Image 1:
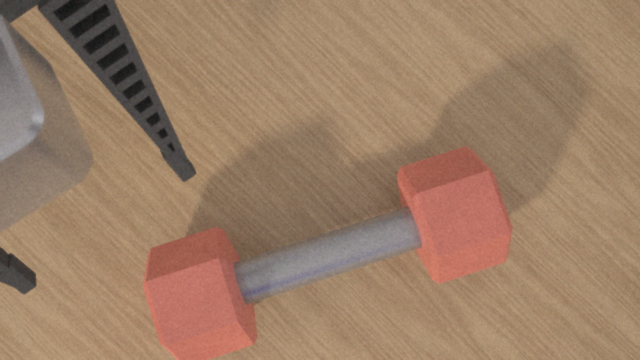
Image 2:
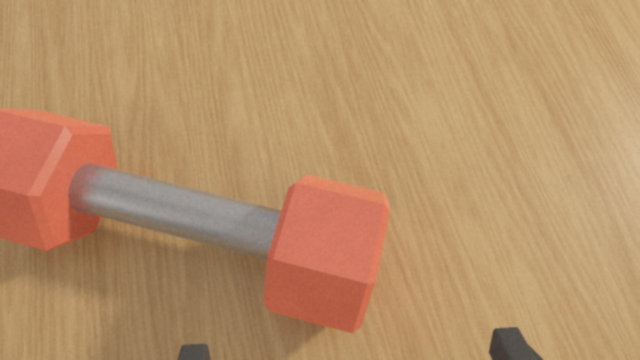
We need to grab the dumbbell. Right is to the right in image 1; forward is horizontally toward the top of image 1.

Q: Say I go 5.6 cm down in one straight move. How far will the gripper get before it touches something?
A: All the way
